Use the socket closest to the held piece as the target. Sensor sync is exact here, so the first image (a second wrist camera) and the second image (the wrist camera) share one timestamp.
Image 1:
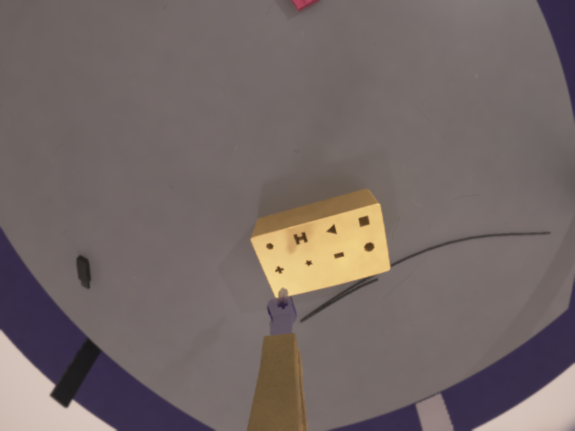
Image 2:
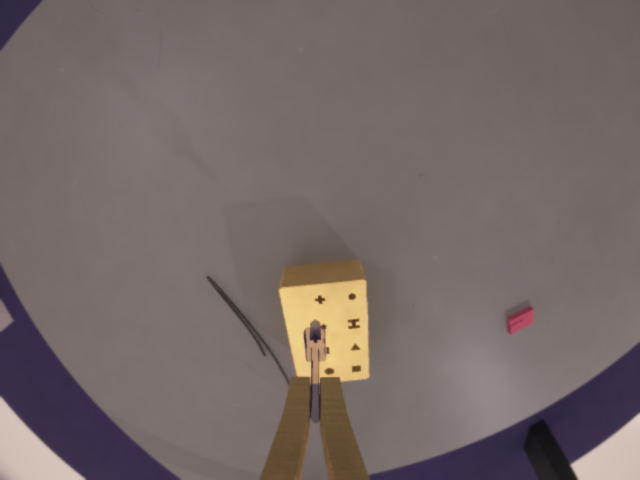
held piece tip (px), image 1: (283, 289)
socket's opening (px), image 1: (279, 270)
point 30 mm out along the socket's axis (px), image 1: (276, 296)
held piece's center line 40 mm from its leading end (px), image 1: (281, 331)
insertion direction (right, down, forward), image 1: [0.04, -0.40, 0.92]
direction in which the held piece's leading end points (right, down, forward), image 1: [0.02, -0.39, 0.92]
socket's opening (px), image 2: (320, 299)
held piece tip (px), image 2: (315, 321)
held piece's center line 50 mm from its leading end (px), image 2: (315, 381)
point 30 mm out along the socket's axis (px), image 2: (320, 326)
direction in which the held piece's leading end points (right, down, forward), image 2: [-0.01, -0.36, 0.93]
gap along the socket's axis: 20.0 mm
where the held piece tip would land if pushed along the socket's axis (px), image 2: (315, 304)
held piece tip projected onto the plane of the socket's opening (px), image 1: (284, 272)
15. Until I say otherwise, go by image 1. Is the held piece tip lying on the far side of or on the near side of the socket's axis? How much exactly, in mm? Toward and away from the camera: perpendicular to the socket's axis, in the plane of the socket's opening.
far side, 1.9 mm
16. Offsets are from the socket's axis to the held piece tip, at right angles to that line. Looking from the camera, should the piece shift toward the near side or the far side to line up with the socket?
Near side
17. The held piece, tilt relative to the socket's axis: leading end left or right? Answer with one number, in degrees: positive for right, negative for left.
-0.7
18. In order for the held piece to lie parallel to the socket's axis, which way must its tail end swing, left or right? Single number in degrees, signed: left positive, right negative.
0.7
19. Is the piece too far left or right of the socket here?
right
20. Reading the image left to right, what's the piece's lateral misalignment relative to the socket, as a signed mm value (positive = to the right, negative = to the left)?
+4.2 mm
